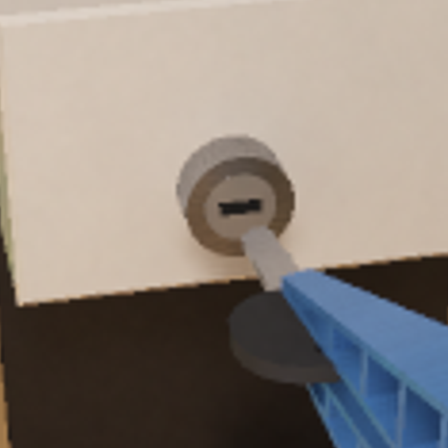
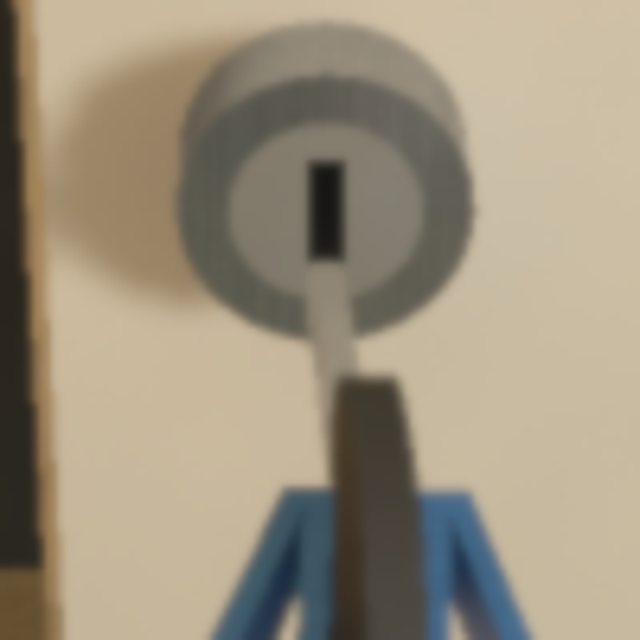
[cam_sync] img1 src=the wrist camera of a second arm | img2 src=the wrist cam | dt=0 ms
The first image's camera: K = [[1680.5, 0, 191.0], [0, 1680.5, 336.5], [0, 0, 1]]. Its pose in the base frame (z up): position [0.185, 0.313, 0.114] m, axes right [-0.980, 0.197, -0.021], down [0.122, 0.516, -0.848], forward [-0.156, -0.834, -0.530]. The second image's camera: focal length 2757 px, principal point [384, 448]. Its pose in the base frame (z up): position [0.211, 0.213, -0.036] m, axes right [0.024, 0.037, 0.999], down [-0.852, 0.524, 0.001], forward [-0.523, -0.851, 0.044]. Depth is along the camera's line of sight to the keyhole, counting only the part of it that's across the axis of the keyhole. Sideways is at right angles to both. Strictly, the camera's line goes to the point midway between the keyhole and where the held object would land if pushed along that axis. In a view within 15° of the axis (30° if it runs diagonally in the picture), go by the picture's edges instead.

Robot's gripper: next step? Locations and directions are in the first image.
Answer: Tilt the grasped key's back end 3° farther from the camera, pivoting on its tip. Shift the grasped key 0.9 mm left and 0.8 mm closer to the camera. Then guide it straight in.
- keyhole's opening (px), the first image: [240, 207]
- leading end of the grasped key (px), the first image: [258, 232]
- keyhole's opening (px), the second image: [326, 212]
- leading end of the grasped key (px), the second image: [322, 292]
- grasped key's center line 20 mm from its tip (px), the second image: [346, 448]
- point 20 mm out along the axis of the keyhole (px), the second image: [332, 354]
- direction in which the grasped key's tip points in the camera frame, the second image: [-0.09, -0.52, 0.85]
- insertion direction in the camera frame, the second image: [-0.04, -0.52, 0.85]
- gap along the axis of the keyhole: 9.5 mm
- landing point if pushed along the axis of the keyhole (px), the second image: [320, 228]
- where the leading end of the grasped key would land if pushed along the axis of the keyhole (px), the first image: [247, 208]
